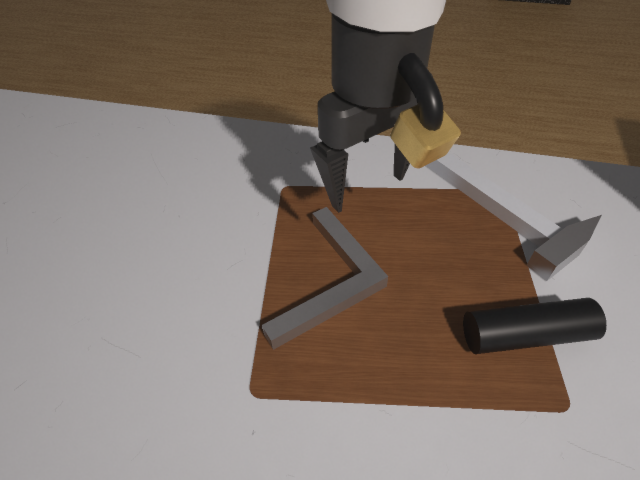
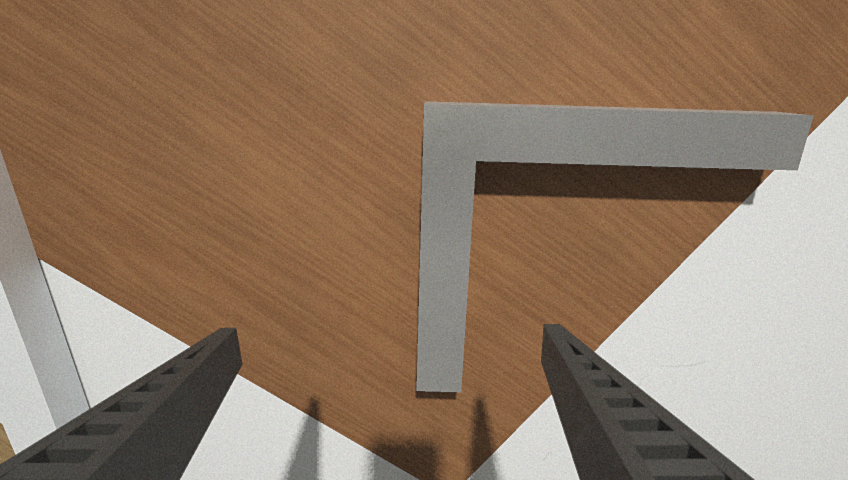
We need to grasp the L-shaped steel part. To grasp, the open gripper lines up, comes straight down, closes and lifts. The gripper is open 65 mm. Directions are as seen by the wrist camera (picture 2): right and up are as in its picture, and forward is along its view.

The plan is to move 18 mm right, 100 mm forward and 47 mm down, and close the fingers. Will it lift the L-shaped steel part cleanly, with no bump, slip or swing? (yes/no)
no
